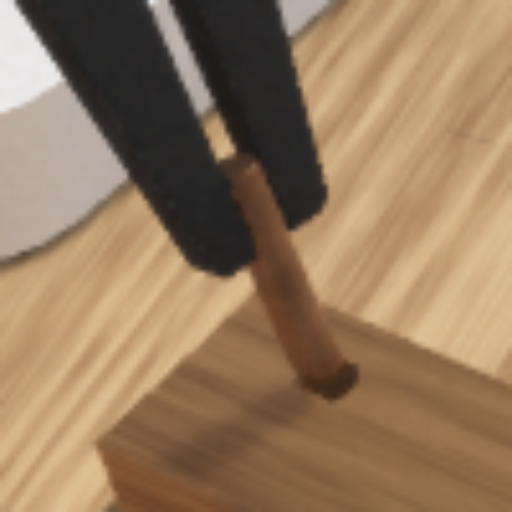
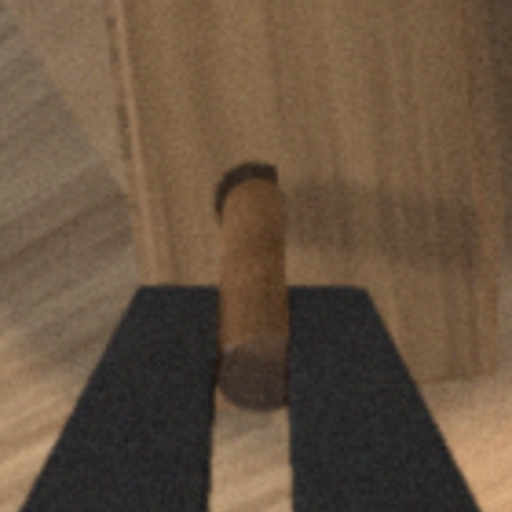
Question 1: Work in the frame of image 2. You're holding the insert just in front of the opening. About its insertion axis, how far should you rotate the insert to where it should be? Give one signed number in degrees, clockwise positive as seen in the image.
-7°
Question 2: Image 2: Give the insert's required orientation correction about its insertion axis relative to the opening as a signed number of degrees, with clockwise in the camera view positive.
-7°
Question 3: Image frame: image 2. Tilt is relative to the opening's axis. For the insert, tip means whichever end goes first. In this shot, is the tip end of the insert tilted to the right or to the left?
It's tilted to the right.
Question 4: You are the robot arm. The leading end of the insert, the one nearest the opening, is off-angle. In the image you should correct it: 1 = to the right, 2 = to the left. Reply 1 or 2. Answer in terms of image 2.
2
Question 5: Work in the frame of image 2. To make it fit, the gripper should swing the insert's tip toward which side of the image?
Left
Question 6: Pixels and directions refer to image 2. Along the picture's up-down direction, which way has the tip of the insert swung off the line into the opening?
Upward
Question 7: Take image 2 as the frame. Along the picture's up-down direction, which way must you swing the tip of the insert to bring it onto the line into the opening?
Downward
